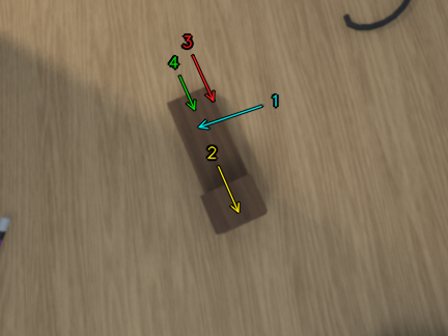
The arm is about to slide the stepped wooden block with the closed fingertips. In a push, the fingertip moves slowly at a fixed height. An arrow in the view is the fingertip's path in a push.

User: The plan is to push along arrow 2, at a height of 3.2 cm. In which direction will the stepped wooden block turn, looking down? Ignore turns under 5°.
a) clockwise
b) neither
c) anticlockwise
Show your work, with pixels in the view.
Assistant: The push goes from [218, 166] to [238, 212].
In the view, it goes mostly down.
The center of mass is at [222, 173].
The push's line passes through the center of mass.
Pushing down, through the center of mass, slides it with almost no turn.
Answer: b
